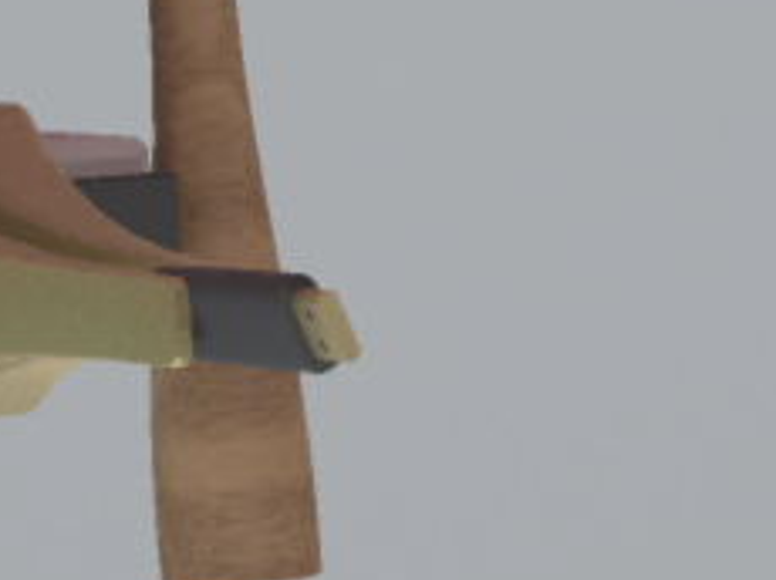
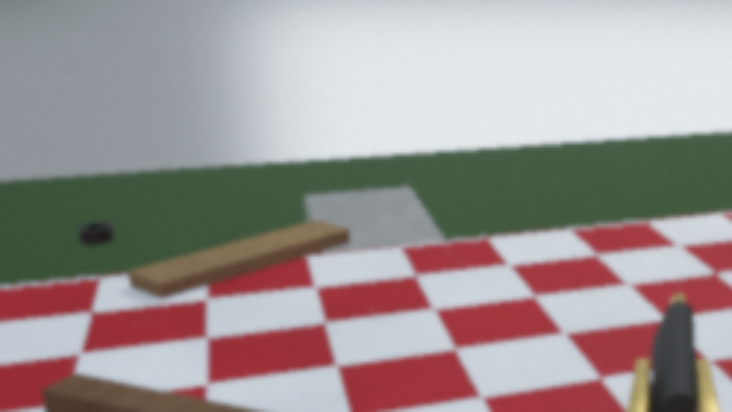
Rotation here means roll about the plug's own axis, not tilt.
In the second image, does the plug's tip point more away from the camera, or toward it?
away
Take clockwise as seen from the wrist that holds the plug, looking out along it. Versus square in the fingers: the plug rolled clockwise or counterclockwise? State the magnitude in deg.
clockwise, 22.7 deg
